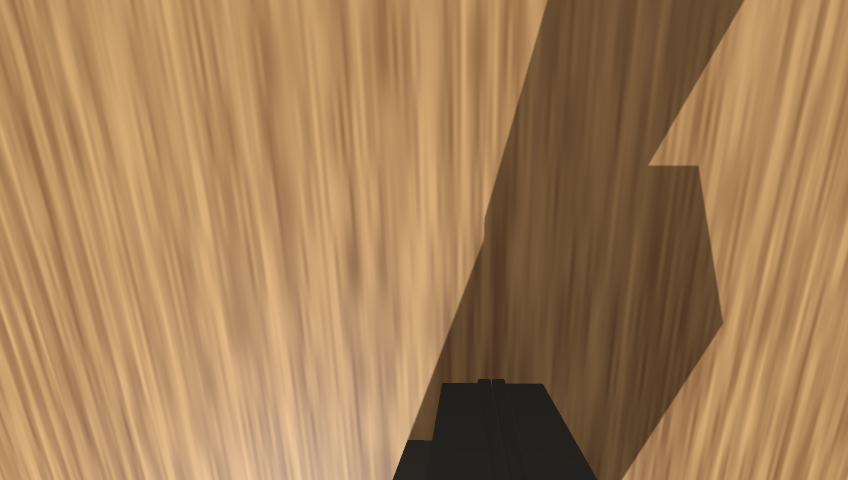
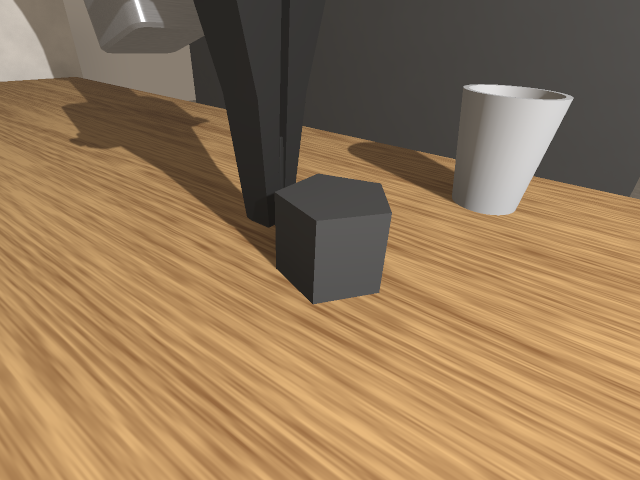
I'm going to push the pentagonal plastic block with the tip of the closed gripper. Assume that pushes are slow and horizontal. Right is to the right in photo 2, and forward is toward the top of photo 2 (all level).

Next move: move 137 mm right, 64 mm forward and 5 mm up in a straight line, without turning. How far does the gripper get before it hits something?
About 21 mm
